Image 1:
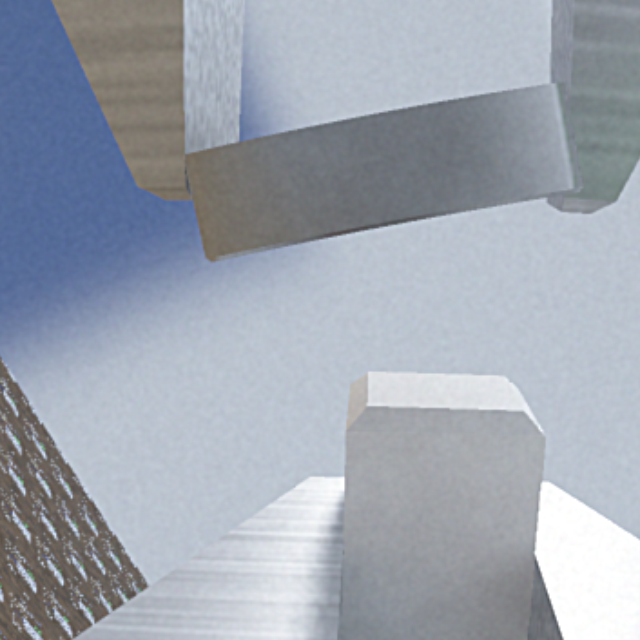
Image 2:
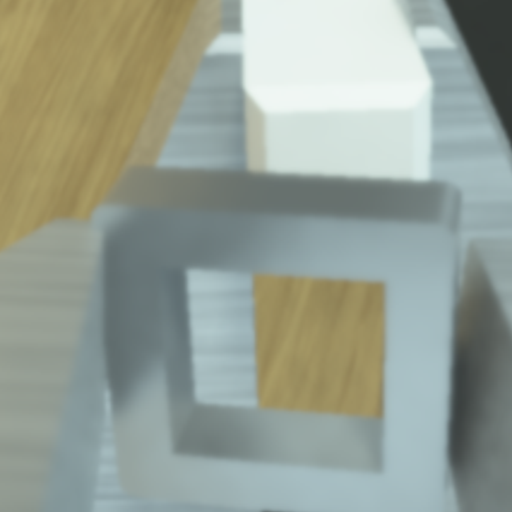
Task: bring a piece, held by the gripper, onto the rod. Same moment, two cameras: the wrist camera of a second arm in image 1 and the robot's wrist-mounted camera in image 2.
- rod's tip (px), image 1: [441, 389]
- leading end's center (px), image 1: [391, 214]
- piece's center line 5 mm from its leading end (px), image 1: [378, 148]
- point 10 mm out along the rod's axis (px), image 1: [446, 267]
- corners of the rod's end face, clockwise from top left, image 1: [368, 371], [504, 375], [524, 410], [367, 405]
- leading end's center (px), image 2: [291, 323]
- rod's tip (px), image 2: [340, 177]
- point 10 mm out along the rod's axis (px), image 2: [349, 232]
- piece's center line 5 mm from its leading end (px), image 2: [278, 358]
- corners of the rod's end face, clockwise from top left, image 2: [265, 112], [414, 107], [411, 240], [269, 245]
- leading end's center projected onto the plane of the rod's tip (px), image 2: [285, 235]
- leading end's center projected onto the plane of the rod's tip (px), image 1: [385, 403]

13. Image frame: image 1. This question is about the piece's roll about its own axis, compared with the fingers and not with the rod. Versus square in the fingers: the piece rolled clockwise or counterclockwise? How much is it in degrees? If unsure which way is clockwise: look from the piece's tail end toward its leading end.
counterclockwise, 5.6°

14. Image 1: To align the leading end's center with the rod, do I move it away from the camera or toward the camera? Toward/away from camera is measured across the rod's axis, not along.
away

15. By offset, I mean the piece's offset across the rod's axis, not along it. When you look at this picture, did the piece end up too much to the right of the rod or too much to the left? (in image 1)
left

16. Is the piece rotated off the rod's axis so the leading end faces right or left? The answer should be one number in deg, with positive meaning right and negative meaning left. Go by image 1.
+12.7

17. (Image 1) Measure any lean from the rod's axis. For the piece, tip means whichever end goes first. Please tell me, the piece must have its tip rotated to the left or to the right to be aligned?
To the left.

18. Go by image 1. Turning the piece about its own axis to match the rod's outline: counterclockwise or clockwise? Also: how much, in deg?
clockwise, 0.3°

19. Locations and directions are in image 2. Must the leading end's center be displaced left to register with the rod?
no

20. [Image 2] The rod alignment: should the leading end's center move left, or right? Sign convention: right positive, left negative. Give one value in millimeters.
+5.1
